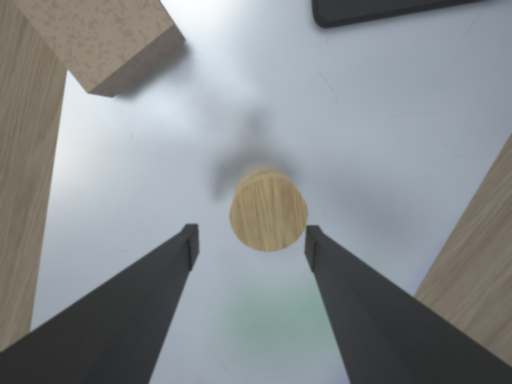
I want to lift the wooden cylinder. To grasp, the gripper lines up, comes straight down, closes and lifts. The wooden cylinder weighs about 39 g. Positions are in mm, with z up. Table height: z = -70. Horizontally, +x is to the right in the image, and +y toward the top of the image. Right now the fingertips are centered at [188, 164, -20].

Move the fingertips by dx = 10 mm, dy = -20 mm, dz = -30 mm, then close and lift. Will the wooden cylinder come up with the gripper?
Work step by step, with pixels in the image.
Open fingertips: [223, 244] and [309, 245]
Their height above the table: 20 mm
Way in: clear.
The fingers overlap it by 12 mm from their tips.
They only catch its edge, so the first finger pushes it aside.
Answer: No.
